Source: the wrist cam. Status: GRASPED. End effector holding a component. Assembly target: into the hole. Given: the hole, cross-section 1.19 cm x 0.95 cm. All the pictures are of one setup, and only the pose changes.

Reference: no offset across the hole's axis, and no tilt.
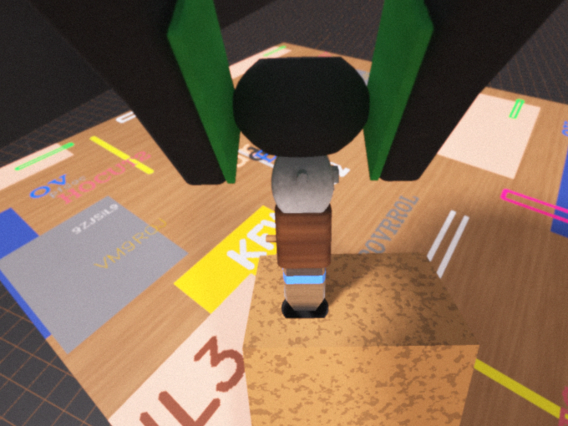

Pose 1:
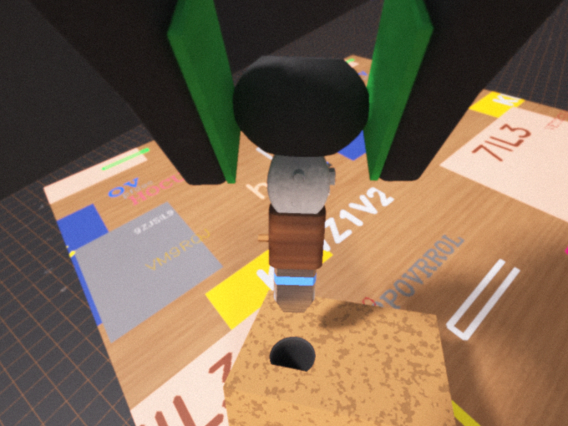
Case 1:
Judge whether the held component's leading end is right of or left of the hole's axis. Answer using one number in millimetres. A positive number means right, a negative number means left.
0.8

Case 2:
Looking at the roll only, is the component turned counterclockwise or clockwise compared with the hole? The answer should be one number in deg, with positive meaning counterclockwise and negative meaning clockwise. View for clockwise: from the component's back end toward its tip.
13

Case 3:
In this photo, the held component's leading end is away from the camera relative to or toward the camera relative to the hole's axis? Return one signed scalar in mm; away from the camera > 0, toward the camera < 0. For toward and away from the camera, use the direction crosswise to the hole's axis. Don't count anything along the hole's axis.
2.3
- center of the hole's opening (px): (292, 355)
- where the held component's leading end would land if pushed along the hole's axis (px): (295, 348)

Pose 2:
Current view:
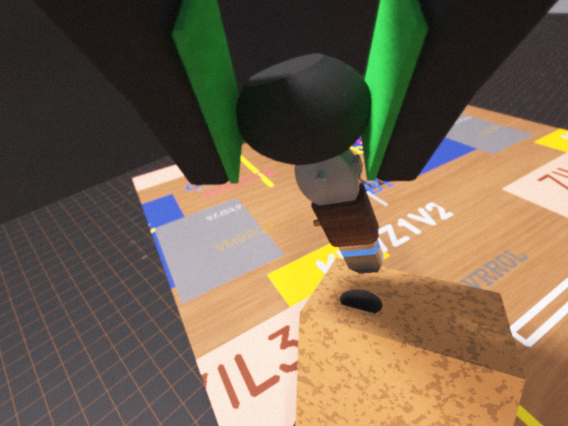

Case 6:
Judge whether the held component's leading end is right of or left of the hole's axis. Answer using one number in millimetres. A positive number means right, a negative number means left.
1.4

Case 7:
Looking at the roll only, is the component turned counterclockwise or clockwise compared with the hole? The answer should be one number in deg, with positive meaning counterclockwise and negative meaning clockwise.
7

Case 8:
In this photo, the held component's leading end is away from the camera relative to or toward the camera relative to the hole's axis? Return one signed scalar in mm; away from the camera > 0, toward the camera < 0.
-0.7
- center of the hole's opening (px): (360, 301)
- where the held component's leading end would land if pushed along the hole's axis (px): (365, 303)

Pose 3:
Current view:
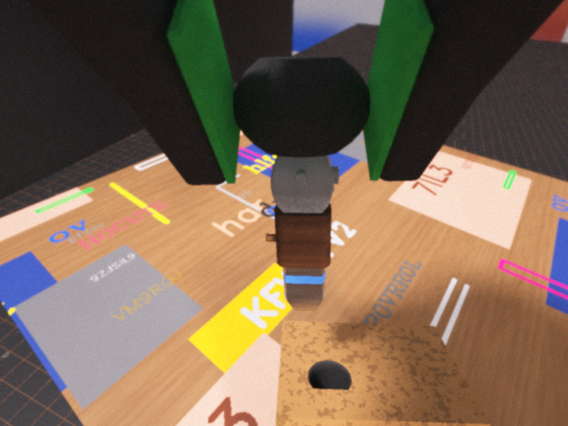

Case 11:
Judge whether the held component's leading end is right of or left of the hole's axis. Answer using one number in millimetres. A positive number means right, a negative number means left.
-8.4

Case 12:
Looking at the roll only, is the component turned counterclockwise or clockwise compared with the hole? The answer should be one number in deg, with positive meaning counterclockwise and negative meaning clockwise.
-3

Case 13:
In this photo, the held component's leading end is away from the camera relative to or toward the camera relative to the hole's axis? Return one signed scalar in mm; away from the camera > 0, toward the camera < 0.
-2.5
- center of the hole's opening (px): (329, 377)
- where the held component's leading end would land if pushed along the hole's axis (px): (301, 380)

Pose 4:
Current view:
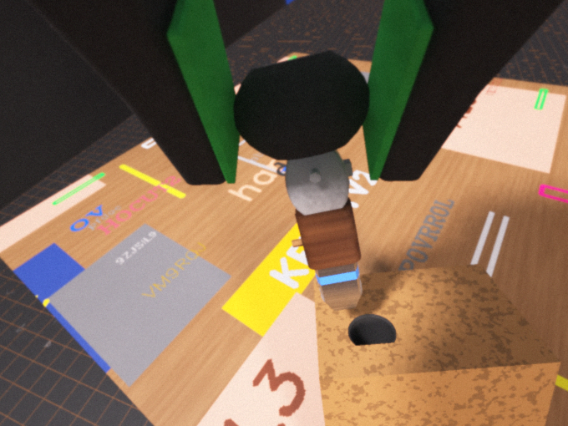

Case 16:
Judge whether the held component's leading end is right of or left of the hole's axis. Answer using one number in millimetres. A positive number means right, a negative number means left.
-7.0

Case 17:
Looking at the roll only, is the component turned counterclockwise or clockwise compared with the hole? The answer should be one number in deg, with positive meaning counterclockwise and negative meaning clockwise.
0

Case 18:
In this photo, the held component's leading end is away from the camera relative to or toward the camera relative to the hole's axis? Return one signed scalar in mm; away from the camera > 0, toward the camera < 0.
1.0
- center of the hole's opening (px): (371, 331)
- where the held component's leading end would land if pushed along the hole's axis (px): (346, 328)

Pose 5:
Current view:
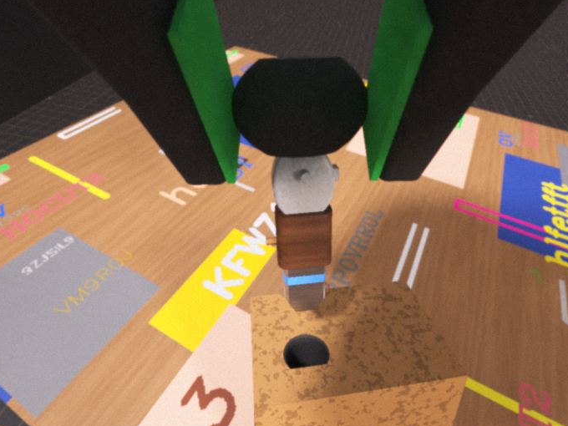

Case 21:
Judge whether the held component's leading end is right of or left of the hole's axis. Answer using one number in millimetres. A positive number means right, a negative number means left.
-0.7

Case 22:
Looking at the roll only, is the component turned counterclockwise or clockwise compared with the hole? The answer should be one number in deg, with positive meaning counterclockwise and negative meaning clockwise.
-1

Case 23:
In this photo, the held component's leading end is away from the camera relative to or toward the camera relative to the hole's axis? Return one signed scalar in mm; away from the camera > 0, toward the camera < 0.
3.3
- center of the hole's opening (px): (306, 353)
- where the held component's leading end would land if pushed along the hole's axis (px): (304, 343)

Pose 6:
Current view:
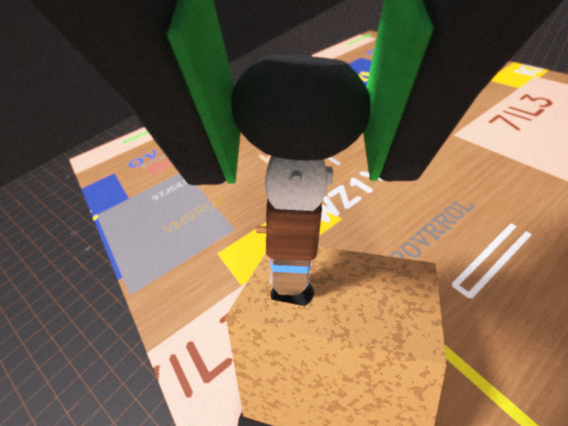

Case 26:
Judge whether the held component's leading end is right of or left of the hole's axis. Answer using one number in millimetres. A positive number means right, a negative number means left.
-1.0

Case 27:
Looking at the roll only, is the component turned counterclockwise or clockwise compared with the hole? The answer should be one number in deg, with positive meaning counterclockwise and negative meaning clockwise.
17

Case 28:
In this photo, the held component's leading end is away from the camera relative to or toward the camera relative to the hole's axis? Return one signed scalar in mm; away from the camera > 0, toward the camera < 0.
-1.3
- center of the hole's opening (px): (292, 292)
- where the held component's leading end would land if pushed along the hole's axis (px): (289, 296)

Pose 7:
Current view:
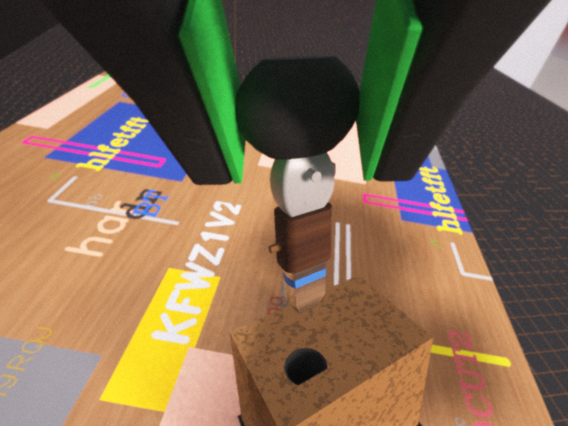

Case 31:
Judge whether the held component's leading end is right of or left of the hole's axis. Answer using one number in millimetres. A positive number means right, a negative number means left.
0.1

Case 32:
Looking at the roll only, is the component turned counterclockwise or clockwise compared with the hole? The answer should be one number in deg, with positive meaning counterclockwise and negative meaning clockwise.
0

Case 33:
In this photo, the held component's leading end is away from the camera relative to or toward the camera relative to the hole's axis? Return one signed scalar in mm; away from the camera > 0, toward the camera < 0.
-0.2
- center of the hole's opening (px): (305, 366)
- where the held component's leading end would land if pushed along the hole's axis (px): (306, 367)
